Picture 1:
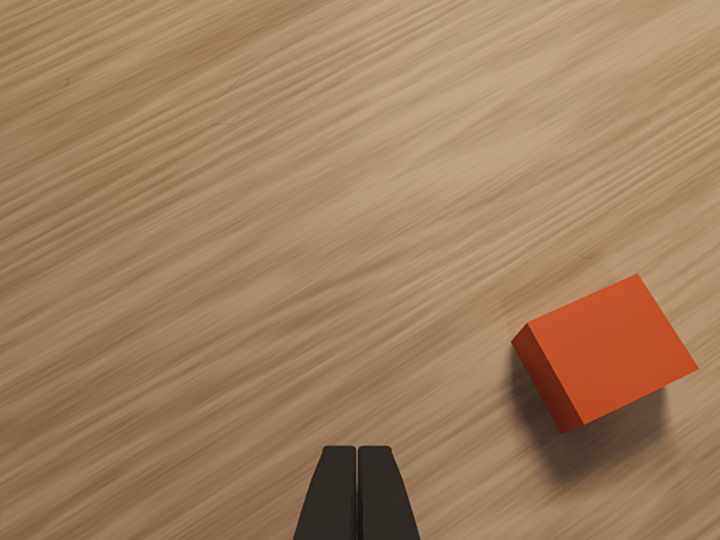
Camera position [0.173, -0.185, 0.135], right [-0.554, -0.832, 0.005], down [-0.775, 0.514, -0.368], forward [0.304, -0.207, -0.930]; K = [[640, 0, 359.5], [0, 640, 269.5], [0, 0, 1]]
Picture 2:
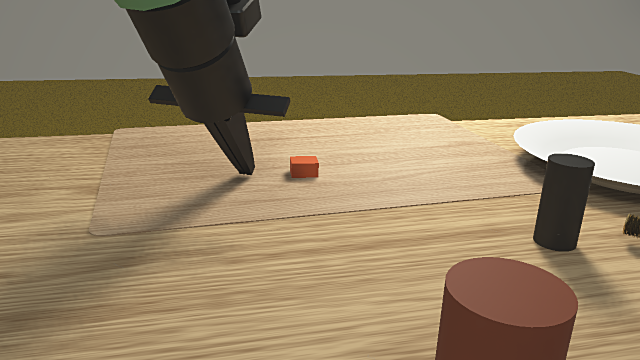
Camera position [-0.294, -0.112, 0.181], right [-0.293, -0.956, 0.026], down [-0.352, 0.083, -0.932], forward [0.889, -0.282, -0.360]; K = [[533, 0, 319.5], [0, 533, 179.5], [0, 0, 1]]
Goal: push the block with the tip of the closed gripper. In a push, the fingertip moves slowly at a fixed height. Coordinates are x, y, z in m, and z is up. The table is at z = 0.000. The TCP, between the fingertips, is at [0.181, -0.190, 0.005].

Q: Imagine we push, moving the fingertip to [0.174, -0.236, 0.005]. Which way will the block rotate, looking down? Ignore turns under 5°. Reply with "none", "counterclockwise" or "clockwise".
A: none

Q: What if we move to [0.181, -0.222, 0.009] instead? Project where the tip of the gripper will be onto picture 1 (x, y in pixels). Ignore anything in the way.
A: [488, 378]

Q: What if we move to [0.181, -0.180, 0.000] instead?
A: [315, 501]
